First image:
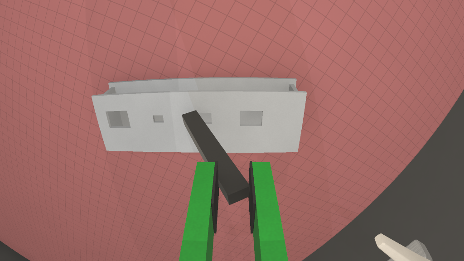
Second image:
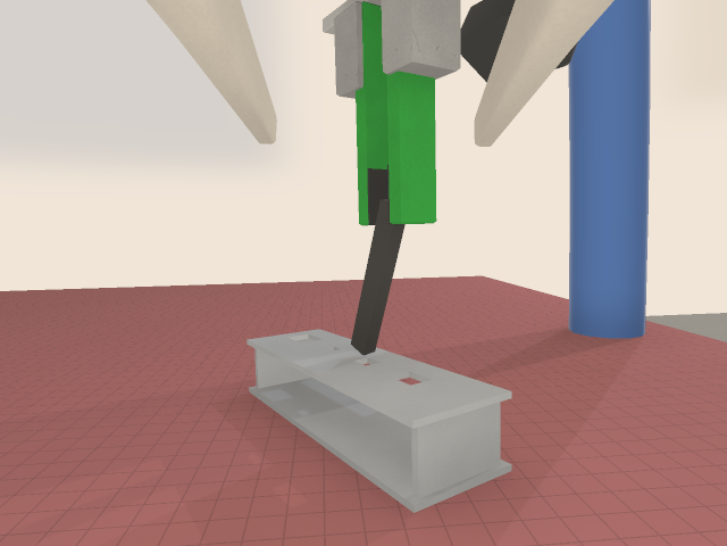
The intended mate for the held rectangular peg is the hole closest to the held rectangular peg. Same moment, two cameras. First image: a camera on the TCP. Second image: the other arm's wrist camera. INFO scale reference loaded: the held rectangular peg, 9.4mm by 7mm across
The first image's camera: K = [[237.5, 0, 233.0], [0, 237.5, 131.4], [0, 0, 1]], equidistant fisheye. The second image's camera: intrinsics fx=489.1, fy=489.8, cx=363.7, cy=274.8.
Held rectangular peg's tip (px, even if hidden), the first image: (189, 116)
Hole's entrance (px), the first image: (203, 118)
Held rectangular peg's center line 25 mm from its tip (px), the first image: (202, 137)
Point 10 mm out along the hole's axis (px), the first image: (201, 126)
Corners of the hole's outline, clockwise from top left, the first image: (195, 113), (211, 113), (211, 123), (196, 123)
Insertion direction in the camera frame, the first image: [0.00, -0.50, 0.86]
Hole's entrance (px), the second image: (366, 361)
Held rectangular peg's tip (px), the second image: (362, 348)
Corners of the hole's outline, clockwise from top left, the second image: (353, 360), (367, 357), (380, 362), (365, 365)
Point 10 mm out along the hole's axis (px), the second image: (366, 339)
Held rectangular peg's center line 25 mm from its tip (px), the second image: (372, 301)
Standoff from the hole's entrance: 4 mm
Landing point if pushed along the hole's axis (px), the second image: (362, 356)
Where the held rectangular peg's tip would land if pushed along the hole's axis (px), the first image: (190, 114)
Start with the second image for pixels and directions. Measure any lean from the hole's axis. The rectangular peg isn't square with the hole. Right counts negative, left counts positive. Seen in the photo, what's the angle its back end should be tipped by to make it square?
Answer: 12°
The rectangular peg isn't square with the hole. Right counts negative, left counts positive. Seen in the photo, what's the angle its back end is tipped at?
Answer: -12°
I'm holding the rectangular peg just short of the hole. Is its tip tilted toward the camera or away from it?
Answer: Away from the camera.
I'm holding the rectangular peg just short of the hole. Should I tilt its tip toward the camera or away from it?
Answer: Toward the camera.
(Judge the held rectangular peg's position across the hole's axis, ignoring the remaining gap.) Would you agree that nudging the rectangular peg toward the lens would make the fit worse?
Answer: No
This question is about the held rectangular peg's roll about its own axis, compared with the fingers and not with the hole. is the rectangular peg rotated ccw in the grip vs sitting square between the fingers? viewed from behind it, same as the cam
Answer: yes
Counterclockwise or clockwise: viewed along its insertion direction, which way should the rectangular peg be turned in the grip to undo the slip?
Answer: It should be turned clockwise in the grip.
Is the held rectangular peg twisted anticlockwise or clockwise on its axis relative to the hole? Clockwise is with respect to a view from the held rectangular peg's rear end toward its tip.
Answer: Anticlockwise
